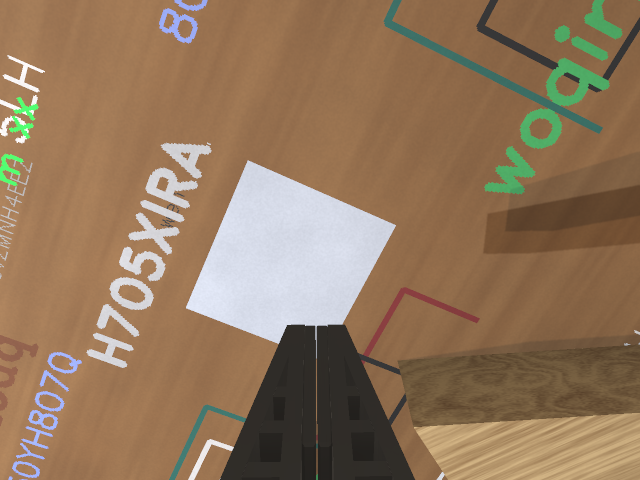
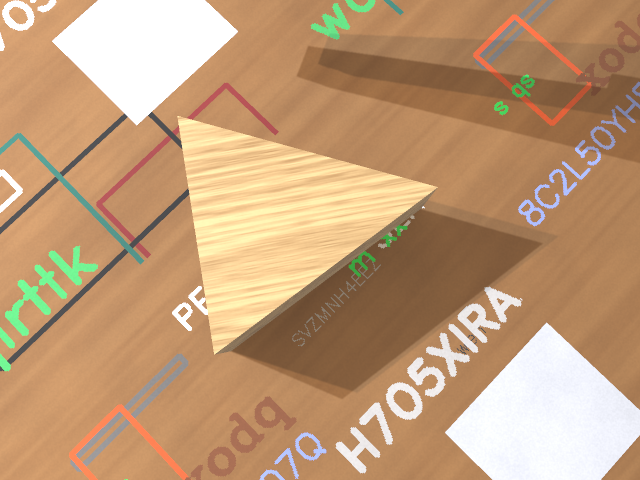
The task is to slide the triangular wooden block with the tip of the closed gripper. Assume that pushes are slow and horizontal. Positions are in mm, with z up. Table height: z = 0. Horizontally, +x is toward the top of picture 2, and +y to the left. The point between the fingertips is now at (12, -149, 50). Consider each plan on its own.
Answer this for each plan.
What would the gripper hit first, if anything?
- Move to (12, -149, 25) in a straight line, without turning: Nothing
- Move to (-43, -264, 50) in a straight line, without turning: Nothing
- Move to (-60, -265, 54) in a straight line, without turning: Nothing
